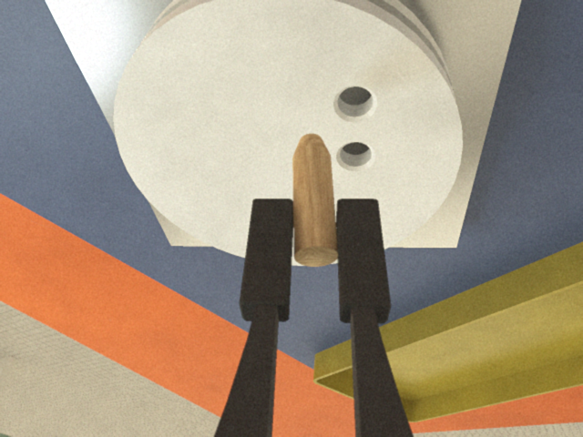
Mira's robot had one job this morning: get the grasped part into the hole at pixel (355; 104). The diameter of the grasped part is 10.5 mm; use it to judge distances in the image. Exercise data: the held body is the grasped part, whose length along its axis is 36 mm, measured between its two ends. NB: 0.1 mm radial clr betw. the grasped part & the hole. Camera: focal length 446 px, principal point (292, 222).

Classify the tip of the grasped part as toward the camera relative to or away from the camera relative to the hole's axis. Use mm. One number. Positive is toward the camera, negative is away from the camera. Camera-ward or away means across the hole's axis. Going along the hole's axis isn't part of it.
-0.6

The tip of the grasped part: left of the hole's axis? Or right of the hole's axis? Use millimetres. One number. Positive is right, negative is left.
-12.1

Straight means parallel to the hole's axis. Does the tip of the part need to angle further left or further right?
Further right

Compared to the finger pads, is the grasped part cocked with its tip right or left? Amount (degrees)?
left, 3°

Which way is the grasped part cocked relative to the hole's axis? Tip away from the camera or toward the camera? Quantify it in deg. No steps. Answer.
toward, 9°

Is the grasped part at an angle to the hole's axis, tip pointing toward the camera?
yes
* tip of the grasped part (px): (310, 141)
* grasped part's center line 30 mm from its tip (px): (315, 234)
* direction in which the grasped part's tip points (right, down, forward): [-0.01, -0.85, 0.53]
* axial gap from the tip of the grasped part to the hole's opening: 17.6 mm
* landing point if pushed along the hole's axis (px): (314, 104)
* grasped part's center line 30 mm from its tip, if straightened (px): (302, 222)
